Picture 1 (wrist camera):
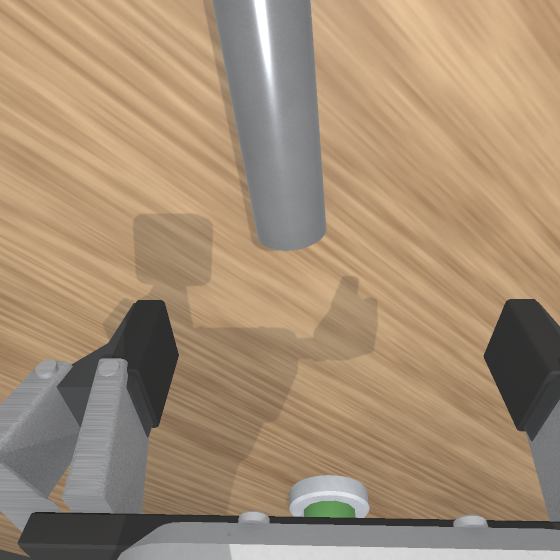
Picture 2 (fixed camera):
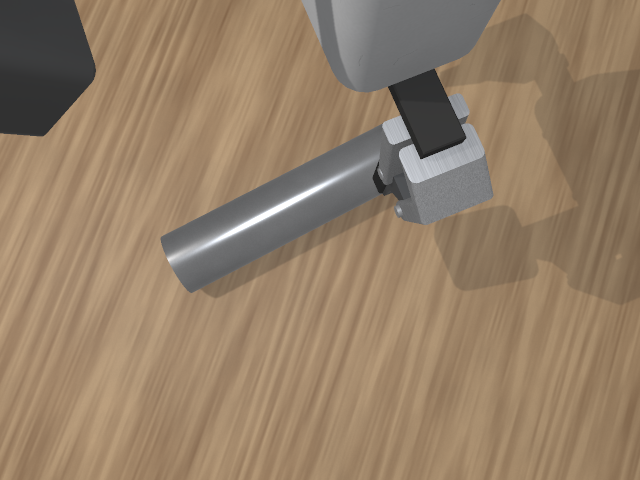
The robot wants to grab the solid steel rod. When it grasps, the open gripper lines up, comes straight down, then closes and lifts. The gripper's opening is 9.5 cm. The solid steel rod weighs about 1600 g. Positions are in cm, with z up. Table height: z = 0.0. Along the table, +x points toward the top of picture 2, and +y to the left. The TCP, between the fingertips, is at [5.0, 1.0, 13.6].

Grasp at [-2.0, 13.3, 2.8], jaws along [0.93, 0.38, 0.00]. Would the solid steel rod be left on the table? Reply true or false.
true
